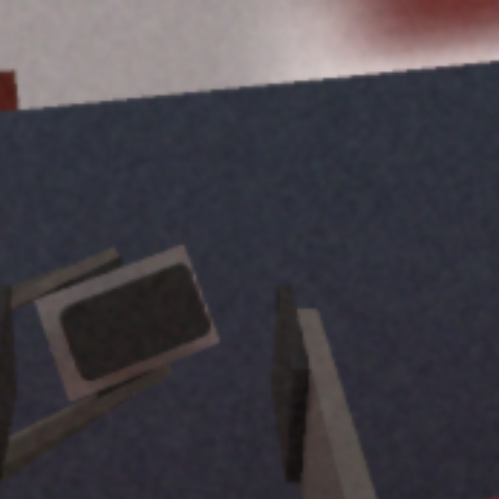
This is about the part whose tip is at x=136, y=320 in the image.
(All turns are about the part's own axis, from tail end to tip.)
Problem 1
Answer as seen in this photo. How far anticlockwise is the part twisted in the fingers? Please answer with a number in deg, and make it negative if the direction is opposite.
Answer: -5
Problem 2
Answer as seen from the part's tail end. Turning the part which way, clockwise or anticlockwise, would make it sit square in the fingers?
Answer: Clockwise
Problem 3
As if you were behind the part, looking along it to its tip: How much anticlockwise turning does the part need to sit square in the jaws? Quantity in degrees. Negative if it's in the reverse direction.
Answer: -5
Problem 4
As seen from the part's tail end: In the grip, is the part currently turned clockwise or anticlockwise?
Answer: Anticlockwise
